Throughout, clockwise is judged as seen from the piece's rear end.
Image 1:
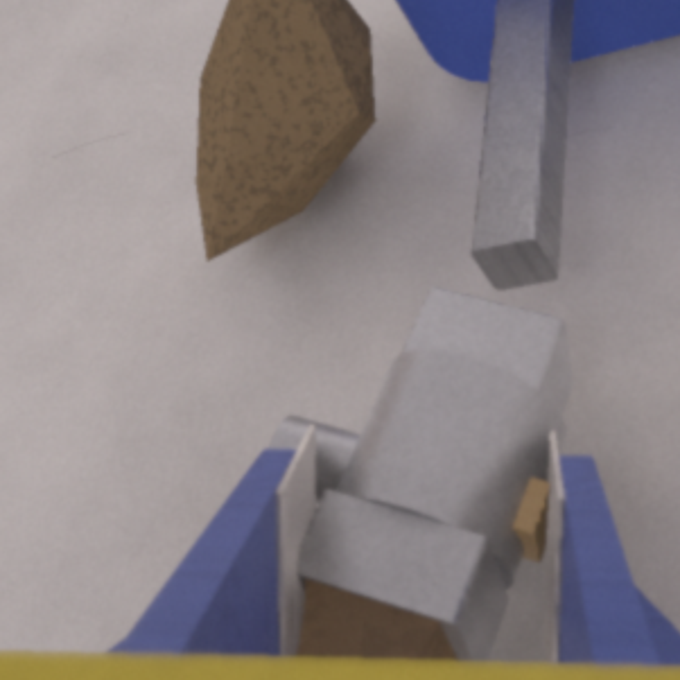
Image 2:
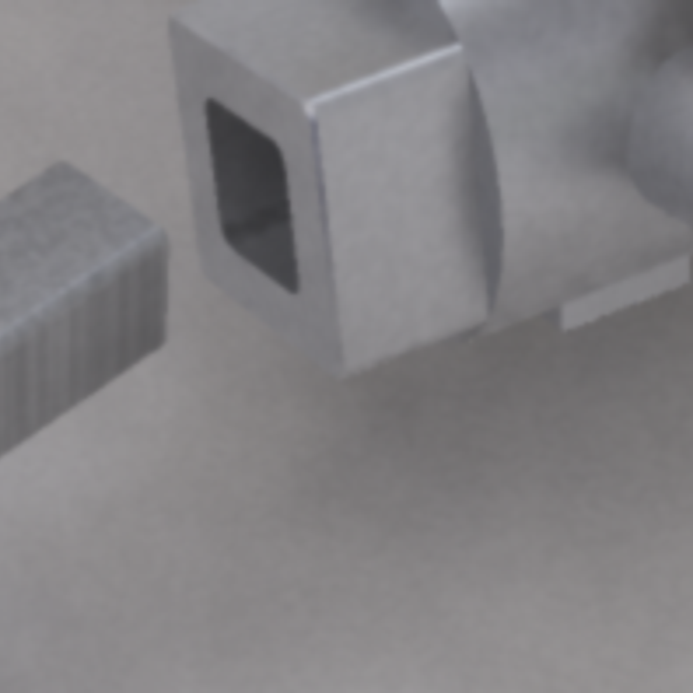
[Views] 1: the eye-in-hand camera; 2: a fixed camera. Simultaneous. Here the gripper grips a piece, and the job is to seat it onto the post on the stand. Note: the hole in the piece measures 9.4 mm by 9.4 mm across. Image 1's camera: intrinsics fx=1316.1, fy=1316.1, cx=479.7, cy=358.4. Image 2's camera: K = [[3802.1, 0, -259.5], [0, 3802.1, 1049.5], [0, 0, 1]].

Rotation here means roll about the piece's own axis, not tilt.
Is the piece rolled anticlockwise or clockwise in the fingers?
Anticlockwise
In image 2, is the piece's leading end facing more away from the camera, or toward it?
Toward
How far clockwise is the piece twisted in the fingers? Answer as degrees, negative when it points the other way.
-7.5
